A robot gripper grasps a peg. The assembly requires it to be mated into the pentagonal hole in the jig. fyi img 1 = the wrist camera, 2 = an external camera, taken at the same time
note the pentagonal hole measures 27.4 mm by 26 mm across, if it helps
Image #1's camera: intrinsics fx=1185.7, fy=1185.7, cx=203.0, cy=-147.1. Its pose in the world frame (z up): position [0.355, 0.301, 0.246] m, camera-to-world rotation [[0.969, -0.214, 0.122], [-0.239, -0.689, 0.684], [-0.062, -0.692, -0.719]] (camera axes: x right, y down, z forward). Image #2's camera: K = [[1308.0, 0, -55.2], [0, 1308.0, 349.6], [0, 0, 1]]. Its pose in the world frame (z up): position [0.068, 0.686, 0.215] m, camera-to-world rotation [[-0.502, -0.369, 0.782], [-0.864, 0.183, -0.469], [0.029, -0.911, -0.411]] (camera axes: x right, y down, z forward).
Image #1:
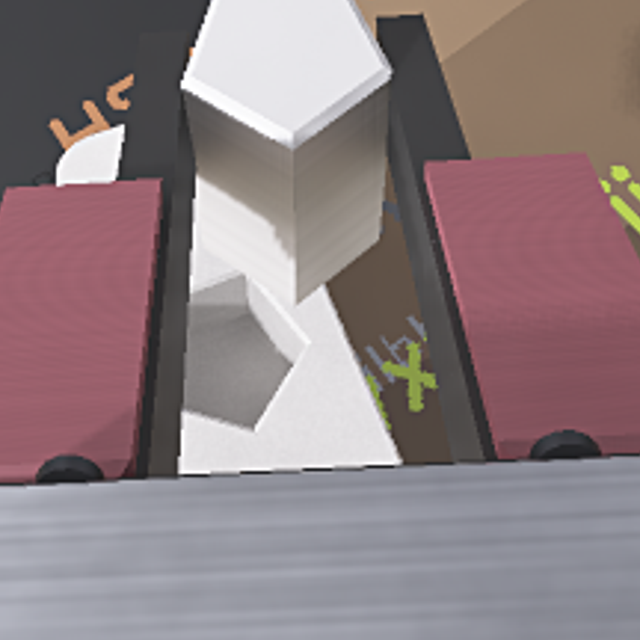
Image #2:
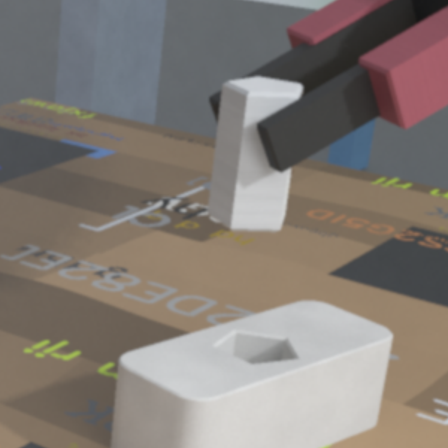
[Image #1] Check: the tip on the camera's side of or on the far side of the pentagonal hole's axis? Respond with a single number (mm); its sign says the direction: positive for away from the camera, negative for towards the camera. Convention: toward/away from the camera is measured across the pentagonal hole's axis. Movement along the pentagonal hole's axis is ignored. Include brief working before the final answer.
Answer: Image #1: tip at [289, 220], pentagonal hole at [224, 346]
Image #2: tip at [248, 221], pentagonal hole at [256, 346]
Let g be the gap along the axis, d the offset away from image #1's camera, and s the offset to the right in image #1
s ≈ 12.0 mm
In image #1 it looks 16.3 mm out along the axis: 0.37 g + 0.93 d - 0.07 s = 16.3
In image #2 it looks 41.5 mm out along the axis: 0.92 g - 0.22 d + 0.32 s = 41.5
Solving: g = 41.4 mm, d = 2.0 mm
Answer: 2.0
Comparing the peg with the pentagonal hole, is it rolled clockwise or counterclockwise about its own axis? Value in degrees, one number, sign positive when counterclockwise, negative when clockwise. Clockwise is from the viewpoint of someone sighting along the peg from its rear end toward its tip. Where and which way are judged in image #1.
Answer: -18
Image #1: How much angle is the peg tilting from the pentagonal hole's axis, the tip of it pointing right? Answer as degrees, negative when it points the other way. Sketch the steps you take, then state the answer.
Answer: Tip at [289, 220]
30 mm back along its center line: [286, 115]
If it were straight, that would be at [286, 115]
The difference has a component of 0.0 px left
At about 7.45 px/mm, that's 0.0 / 7.45 = 0.0 mm
Its rear end leans asin(0.0 / 30) = 0° that way
Answer: 0
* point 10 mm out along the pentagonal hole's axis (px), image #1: [221, 323]
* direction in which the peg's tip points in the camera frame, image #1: [0.06, 0.69, 0.72]
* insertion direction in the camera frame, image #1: [0.06, 0.69, 0.72]
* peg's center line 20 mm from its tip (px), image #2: [255, 164]
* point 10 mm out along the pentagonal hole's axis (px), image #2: [260, 319]
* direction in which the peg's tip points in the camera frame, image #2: [-0.03, 0.91, 0.41]
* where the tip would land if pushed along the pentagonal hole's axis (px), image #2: [233, 333]
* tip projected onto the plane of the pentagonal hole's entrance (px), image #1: [291, 330]
